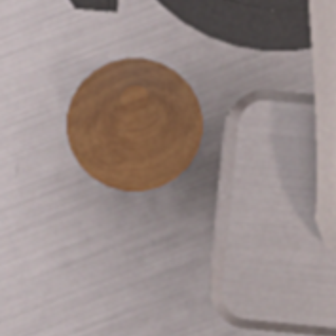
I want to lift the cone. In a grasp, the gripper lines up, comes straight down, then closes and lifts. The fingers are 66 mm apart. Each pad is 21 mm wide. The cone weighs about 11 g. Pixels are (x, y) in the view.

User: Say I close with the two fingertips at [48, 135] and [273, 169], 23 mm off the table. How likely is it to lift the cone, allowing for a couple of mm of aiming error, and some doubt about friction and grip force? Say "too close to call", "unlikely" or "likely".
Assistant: too close to call
